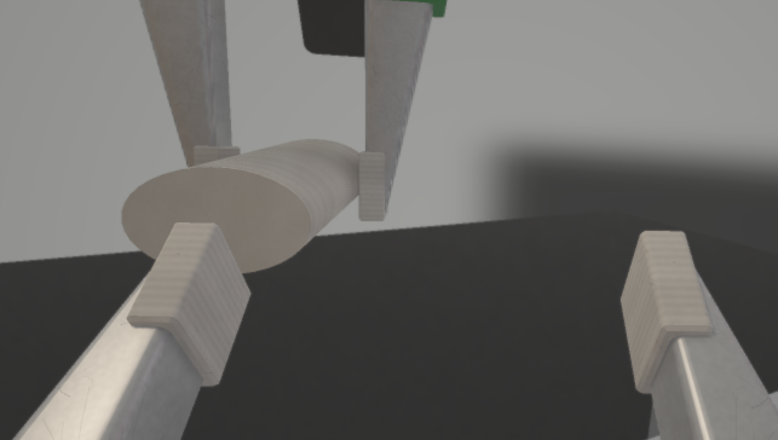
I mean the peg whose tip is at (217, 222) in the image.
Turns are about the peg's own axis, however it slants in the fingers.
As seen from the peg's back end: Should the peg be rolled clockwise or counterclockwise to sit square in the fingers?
Counterclockwise
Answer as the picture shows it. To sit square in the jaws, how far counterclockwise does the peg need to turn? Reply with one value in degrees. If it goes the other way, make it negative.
-2
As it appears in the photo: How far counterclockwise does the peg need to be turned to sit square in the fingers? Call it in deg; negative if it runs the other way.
-2
